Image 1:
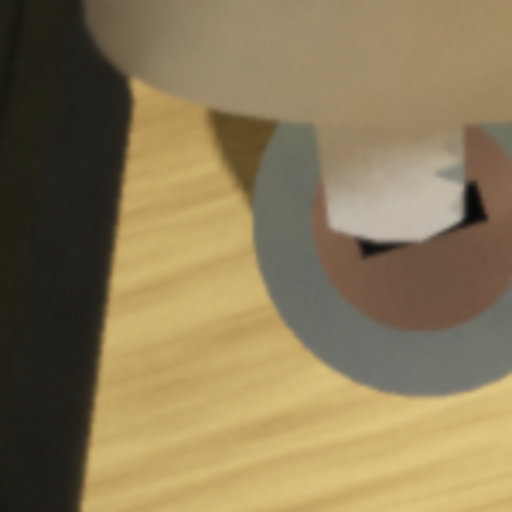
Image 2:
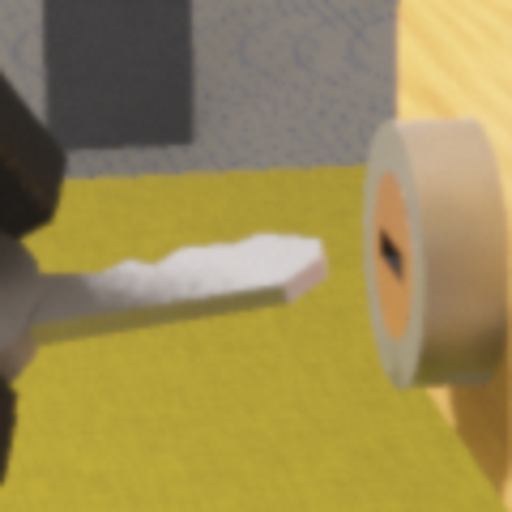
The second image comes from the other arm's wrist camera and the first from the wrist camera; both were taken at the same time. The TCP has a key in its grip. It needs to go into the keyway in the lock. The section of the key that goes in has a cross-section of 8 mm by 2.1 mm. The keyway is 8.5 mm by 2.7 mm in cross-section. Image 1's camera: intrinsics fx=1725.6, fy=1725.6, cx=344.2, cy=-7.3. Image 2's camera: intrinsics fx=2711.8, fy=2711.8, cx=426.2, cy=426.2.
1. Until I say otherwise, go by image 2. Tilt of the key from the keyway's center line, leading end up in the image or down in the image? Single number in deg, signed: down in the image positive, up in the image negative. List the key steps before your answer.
Leading end at (323, 259)
20 mm back along its center line: (88, 299)
If it were straight, that would be at (79, 272)
The difference has a component of 28.5 px down in the image
At about 12.26 px/mm, that's 28.5 / 12.26 = 2.3 mm
Its rear end leans asin(2.3 / 20) = 7° that way, so its leading end points up in the image
Answer: -7

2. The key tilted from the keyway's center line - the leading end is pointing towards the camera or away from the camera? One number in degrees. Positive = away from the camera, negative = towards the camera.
-20

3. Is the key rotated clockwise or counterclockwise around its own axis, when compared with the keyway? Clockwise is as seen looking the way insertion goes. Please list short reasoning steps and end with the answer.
Across its leading end, its midline runs from (320, 248) to (326, 269)
Matched to the keyway, that would run from (320, 247) to (326, 271)
So it's rolled about 15° clockwise
Answer: clockwise
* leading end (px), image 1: (399, 223)
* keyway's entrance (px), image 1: (419, 219)
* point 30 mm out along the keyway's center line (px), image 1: (283, 244)
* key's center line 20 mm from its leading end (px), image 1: (398, 120)
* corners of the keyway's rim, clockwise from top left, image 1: (350, 218), (476, 179), (489, 220), (362, 259)
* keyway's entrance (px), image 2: (392, 255)
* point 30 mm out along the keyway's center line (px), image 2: (27, 275)
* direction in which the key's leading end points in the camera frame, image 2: [0.98, -0.16, -0.13]
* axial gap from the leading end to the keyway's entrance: 5.8 mm
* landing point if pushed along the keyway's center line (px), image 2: (392, 255)
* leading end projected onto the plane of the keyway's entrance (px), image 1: (419, 219)

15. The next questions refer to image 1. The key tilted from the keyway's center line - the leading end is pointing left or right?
left

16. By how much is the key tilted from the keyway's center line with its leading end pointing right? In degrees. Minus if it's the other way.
-12
